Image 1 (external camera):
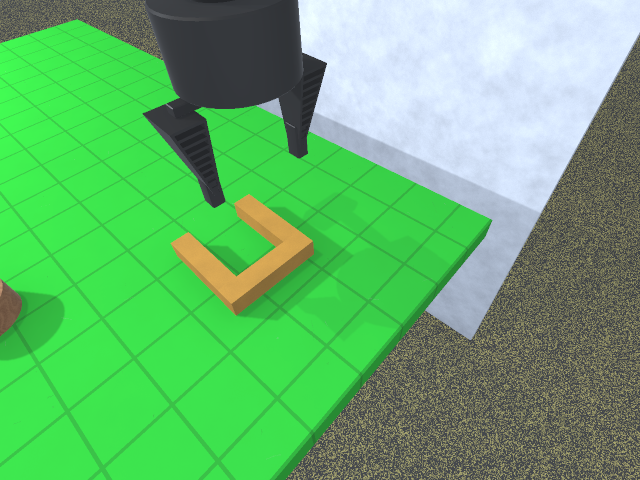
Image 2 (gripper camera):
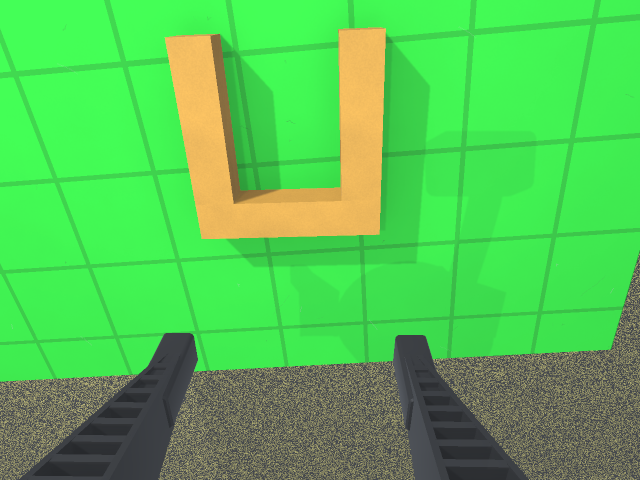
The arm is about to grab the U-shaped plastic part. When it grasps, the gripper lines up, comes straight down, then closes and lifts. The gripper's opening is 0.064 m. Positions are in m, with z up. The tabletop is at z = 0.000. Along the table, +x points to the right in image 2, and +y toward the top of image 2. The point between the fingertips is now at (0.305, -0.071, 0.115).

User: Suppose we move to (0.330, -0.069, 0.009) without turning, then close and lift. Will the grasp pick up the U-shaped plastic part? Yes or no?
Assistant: No

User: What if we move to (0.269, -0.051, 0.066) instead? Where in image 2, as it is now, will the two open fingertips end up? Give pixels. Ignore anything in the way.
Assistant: (134, 226) and (292, 227)

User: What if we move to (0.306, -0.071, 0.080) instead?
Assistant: (222, 287) and (384, 288)
